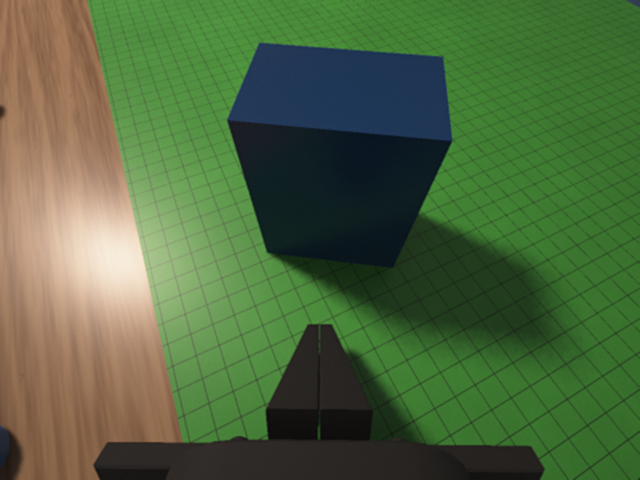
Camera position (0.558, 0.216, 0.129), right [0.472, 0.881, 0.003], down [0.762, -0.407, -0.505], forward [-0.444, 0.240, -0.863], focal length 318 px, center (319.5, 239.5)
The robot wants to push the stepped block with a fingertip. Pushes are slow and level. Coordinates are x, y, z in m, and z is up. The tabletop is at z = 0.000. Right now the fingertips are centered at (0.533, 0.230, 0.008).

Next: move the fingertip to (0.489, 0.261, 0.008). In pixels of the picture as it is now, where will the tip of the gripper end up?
(333, 220)

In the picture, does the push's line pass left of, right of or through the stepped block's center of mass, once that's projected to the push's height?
Through it

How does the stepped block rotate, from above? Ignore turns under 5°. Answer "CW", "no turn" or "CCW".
no turn

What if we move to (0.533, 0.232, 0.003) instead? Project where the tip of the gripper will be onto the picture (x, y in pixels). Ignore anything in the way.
(323, 337)

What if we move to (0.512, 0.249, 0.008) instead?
(336, 270)
